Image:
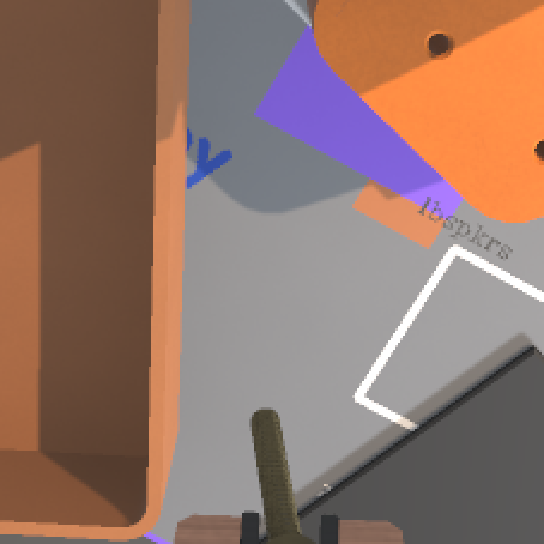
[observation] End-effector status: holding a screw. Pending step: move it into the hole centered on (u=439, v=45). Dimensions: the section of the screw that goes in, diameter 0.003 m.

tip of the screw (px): (264, 420)
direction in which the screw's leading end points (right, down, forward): [-0.14, -0.26, 0.95]
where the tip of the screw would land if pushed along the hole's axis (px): (258, 182)

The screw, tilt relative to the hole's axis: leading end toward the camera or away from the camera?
toward

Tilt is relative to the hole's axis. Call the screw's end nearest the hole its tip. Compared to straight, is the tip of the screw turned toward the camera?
Yes

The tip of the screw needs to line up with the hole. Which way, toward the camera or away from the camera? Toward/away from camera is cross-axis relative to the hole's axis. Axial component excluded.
toward

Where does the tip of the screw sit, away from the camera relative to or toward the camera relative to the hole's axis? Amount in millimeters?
away, 13.4 mm

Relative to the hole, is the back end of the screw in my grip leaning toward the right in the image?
Yes
